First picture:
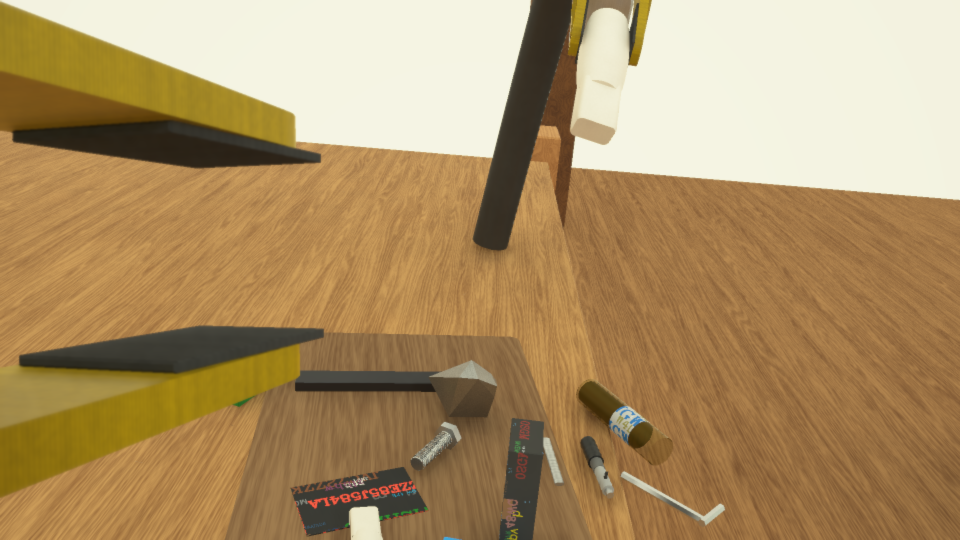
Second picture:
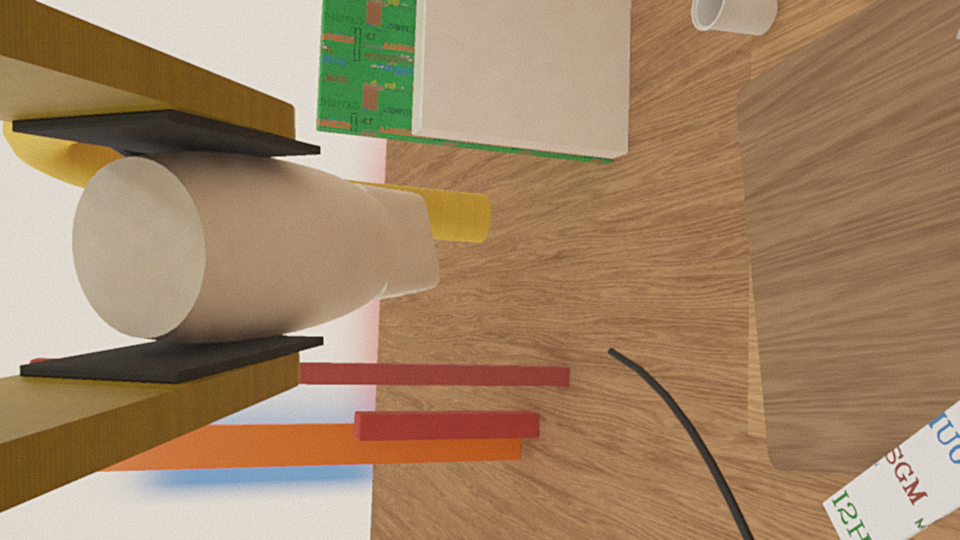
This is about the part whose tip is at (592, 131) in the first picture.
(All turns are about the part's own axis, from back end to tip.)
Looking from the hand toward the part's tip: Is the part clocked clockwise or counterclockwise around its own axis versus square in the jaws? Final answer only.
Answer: Counterclockwise
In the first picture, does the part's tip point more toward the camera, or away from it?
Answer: Toward
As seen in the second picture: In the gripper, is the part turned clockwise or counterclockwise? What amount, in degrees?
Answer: Counterclockwise, 12.0°
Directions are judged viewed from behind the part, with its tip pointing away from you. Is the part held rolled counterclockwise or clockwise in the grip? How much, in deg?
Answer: Counterclockwise, 12.0°
